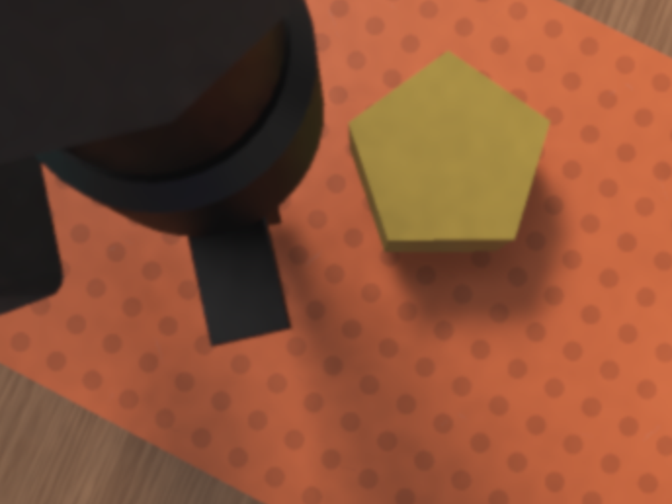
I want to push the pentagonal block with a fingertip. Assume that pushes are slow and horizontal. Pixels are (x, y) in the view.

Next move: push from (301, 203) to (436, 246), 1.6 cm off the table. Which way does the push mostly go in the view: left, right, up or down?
right

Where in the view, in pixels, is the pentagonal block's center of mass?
(444, 165)

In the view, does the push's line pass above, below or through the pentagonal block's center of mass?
Below it

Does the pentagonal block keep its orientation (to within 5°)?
No.
